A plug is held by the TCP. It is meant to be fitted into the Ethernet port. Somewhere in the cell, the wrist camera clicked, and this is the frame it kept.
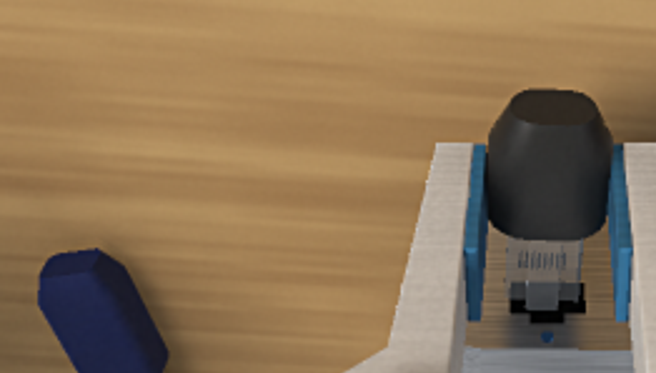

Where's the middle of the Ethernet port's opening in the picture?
(547, 297)
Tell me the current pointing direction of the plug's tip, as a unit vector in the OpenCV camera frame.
[-0.05, 0.85, 0.52]
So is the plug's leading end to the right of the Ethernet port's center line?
no
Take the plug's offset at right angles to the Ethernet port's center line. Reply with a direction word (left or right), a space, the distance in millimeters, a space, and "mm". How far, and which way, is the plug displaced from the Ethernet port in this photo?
left 1.0 mm
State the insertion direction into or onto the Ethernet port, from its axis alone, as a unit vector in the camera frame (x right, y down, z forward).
[-0.02, 0.86, 0.51]
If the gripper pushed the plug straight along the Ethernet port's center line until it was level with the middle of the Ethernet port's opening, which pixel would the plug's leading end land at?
(541, 298)
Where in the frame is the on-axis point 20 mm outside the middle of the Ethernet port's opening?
(549, 200)
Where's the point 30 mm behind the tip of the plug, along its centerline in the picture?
(551, 134)
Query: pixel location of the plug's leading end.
(541, 285)
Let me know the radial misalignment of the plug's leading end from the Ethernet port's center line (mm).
1.0 mm
